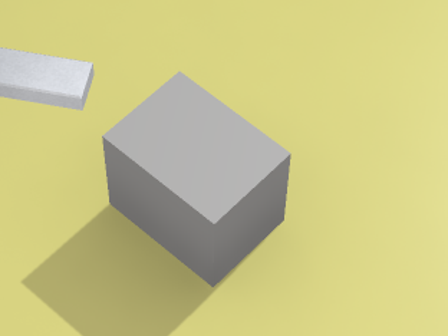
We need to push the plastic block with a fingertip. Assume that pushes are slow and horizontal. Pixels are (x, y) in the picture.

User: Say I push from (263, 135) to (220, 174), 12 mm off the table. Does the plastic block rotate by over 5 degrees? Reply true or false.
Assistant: false
